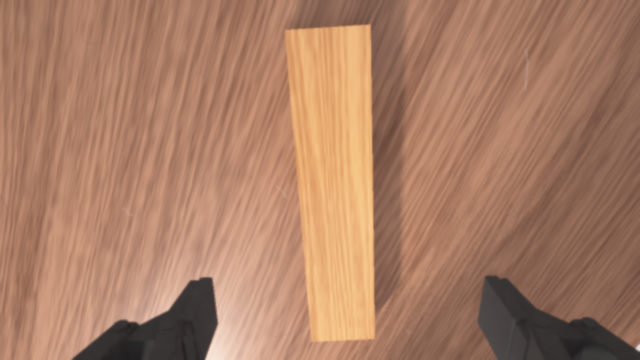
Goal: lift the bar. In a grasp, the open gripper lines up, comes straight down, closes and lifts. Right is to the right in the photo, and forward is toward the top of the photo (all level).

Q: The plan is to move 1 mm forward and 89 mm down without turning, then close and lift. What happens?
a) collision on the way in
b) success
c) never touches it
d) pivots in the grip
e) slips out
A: b

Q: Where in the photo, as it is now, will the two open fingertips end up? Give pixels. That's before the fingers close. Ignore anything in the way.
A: (253, 204) and (422, 203)

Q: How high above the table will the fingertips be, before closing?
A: 13 mm

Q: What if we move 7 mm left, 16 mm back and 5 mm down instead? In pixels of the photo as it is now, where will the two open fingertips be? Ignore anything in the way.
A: (205, 325) and (453, 323)

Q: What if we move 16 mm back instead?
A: (219, 333) and (474, 331)

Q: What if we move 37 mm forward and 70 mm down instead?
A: (243, 157) and (438, 156)
